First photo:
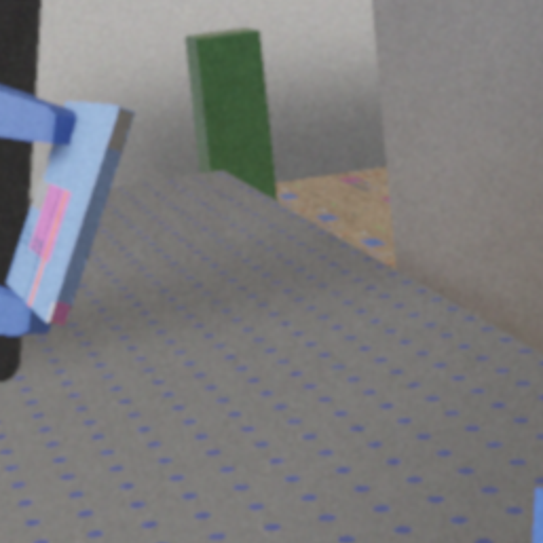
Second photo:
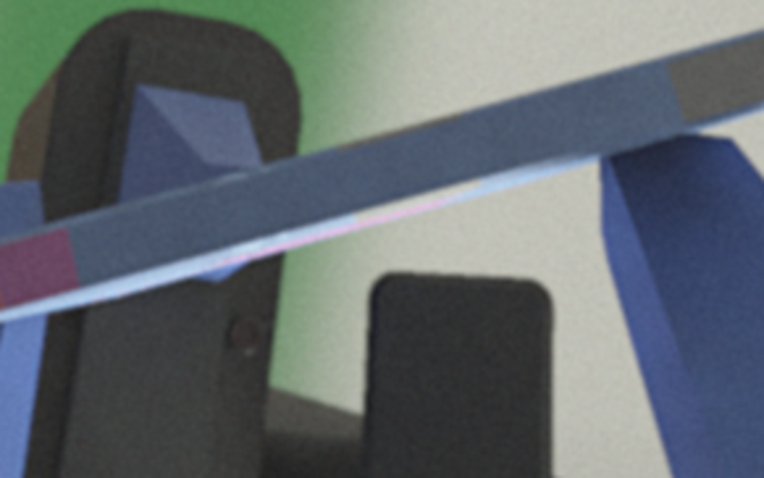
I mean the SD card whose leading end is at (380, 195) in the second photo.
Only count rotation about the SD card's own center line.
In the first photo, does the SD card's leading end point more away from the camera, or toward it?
Toward

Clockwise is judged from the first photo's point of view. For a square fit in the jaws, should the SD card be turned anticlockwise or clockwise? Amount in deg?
10.9 degrees anticlockwise

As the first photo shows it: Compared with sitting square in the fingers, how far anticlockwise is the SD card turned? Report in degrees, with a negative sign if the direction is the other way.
-10.9
